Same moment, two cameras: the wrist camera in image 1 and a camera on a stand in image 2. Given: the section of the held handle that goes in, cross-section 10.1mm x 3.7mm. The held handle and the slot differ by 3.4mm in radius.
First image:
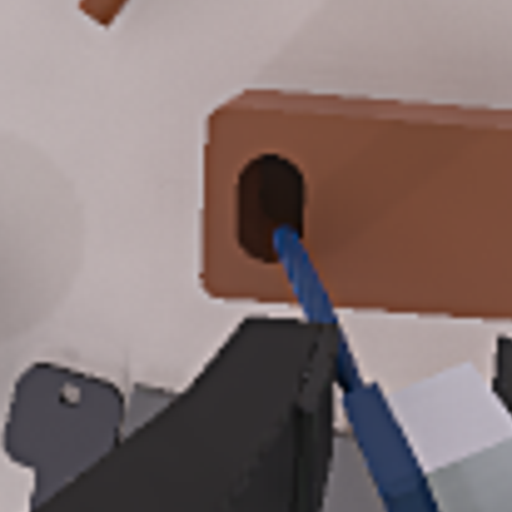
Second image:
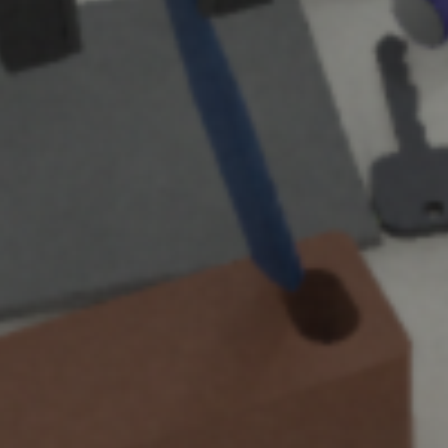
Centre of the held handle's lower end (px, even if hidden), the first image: (290, 252)
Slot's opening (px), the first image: (270, 209)
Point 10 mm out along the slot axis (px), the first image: (263, 219)
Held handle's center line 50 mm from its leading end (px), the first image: (331, 338)
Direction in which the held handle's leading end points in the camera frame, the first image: [-0.20, -0.30, 0.93]
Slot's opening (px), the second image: (319, 305)
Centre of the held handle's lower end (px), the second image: (283, 281)
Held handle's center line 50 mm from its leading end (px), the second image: (207, 66)
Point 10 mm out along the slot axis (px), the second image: (317, 262)
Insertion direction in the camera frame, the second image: [-0.04, 0.74, 0.68]
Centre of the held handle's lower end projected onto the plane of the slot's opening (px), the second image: (284, 286)
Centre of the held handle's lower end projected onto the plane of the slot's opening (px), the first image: (291, 250)

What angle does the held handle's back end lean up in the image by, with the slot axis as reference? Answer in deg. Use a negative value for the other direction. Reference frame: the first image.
-2

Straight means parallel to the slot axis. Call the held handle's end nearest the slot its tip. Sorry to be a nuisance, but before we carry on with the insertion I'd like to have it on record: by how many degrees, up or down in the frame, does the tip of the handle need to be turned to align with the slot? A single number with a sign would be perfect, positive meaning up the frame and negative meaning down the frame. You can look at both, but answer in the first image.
-2°

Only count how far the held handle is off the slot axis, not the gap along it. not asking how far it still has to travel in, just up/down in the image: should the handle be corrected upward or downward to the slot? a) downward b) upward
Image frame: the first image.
b

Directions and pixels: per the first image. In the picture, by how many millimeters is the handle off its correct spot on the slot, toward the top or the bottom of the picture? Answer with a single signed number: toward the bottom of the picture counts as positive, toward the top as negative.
+6.5 mm

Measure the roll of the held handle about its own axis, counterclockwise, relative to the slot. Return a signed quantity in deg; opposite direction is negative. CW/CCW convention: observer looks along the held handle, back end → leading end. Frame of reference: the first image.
25

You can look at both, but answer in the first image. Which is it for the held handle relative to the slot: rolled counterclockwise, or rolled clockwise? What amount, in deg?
Counterclockwise, 25°

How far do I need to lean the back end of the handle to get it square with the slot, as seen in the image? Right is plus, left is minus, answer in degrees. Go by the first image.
-11°

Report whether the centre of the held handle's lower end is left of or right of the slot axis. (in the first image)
Right

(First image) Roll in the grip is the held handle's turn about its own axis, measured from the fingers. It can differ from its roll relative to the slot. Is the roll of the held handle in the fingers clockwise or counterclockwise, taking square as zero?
Counterclockwise

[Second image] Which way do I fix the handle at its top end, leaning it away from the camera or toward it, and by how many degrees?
Away from the camera, 3°

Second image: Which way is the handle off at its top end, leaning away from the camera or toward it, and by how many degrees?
Toward the camera, 3°
